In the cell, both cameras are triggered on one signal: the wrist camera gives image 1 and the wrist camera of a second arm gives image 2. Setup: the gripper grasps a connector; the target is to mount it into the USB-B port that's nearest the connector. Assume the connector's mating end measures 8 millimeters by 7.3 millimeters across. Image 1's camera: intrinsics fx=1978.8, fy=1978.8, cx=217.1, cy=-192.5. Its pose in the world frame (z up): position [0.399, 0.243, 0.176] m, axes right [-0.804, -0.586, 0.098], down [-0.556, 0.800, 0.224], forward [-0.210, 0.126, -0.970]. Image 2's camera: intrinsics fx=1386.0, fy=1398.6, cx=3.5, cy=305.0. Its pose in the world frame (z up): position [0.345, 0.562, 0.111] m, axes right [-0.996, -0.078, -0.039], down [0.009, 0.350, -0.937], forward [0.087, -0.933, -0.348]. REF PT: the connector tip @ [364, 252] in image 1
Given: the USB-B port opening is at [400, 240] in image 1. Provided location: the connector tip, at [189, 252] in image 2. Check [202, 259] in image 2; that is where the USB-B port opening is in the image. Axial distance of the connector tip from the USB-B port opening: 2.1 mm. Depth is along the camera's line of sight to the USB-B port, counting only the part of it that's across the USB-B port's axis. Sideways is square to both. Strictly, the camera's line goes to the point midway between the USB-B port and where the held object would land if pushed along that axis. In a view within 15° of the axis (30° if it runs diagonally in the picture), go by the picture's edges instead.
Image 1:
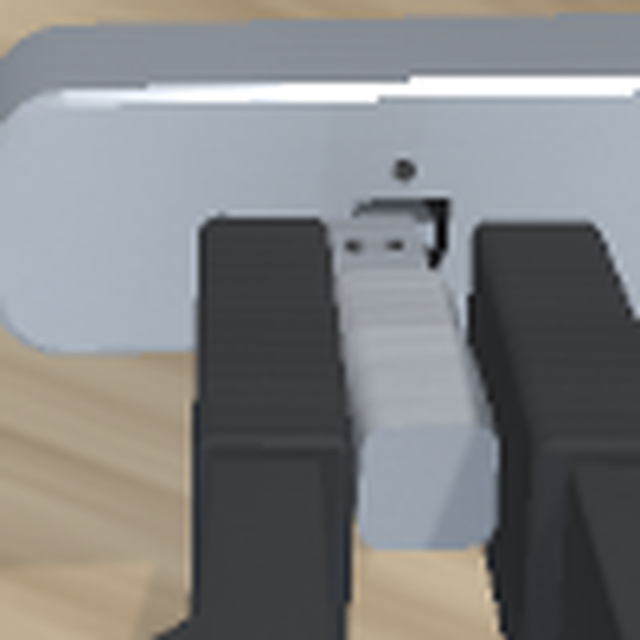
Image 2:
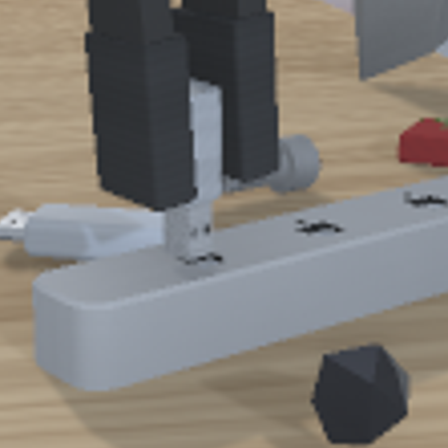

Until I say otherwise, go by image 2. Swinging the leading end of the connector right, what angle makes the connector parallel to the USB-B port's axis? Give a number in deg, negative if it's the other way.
0

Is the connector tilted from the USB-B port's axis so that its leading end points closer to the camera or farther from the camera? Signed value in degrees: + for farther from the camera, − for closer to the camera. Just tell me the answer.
3

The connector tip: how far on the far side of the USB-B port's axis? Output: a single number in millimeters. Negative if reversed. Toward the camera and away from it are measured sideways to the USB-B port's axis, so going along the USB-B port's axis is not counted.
-2.3

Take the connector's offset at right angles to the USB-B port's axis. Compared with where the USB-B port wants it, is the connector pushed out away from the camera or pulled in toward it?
Pulled in

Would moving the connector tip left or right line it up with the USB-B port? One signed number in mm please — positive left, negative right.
-2.8

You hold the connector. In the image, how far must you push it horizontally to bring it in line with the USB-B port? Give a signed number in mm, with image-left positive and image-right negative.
-2.8 mm

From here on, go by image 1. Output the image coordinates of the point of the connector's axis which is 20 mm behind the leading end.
[398, 377]

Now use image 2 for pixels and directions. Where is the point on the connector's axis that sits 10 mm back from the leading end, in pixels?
[189, 206]

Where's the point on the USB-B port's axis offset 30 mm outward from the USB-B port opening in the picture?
[204, 116]

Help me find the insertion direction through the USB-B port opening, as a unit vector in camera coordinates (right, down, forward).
[0.04, 0.94, 0.35]

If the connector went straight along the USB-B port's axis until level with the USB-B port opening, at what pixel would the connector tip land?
[189, 262]

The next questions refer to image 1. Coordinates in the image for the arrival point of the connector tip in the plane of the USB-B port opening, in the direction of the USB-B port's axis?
[360, 242]

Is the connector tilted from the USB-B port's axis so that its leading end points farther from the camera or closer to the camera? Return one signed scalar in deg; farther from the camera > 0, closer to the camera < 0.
-1
